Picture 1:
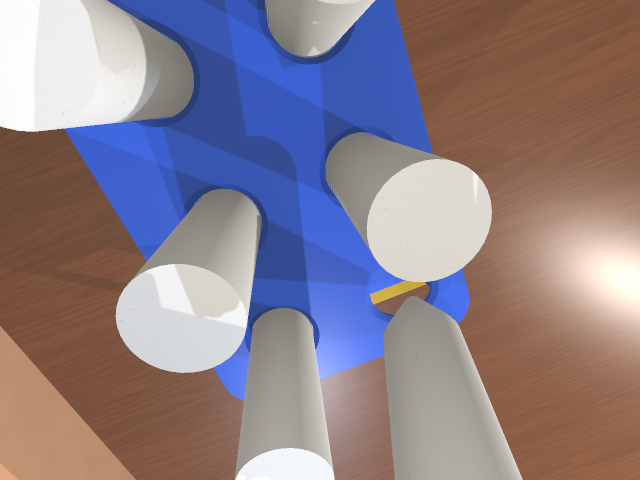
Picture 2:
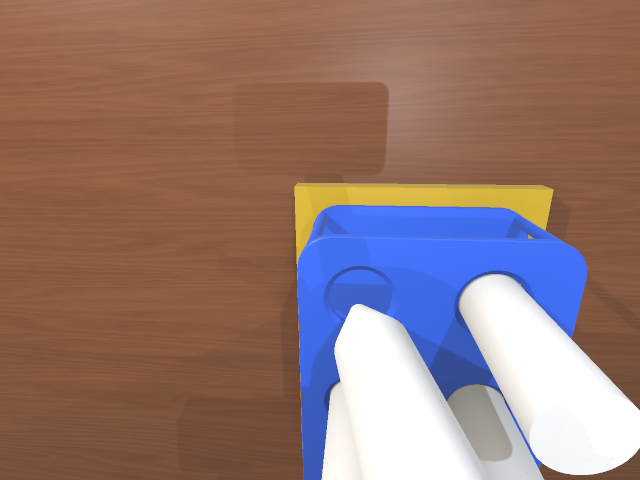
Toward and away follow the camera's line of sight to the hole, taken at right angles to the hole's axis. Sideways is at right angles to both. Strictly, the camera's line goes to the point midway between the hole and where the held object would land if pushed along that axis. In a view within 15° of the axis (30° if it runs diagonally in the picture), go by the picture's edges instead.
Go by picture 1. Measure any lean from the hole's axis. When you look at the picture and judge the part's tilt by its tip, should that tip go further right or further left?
The tip should go further left.
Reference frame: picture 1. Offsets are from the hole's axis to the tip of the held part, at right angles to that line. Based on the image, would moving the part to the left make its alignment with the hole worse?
No
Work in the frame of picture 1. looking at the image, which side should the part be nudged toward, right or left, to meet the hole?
left
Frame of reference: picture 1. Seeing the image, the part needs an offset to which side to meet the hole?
The left
